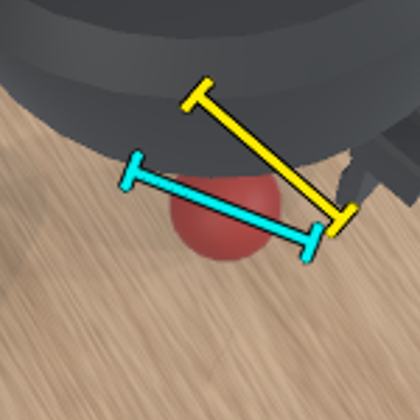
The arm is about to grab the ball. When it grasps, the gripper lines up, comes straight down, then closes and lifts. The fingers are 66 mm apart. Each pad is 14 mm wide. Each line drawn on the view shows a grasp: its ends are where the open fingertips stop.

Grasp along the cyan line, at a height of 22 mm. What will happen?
It's held firmly, and lifts cleanly.
